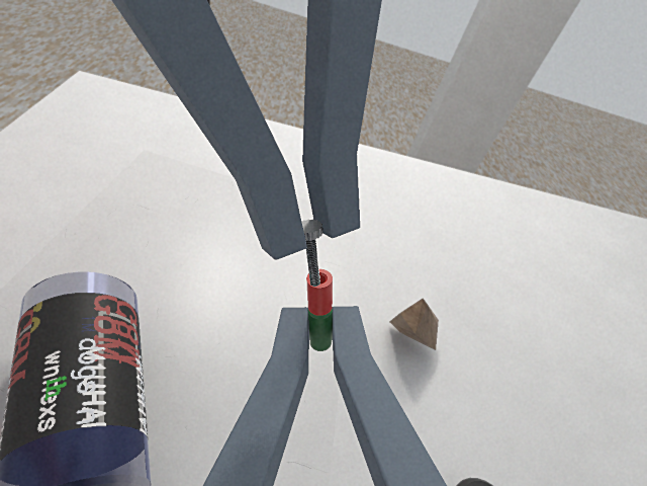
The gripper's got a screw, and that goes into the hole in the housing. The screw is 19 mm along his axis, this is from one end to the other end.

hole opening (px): x=319, y=278
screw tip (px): x=315, y=283
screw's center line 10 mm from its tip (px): x=312, y=254
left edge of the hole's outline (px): x=313, y=278
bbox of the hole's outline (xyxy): [313, 273, 325, 282]
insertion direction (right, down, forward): [0.01, 0.74, 0.67]
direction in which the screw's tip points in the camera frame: [0.08, 0.83, 0.55]
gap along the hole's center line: 2.0 mm
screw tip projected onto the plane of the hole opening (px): x=315, y=288
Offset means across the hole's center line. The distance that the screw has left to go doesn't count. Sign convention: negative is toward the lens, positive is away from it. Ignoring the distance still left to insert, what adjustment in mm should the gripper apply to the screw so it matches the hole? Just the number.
4.0
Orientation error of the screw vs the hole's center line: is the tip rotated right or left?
right
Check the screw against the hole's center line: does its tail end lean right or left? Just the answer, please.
left
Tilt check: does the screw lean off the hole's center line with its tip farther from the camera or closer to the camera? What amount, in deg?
9 deg closer
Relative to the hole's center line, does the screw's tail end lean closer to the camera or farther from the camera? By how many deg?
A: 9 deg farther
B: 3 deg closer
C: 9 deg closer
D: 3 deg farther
A
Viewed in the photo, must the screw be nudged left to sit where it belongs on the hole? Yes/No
No
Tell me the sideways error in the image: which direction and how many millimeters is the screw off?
Left, 1.3 mm
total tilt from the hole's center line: 10 deg
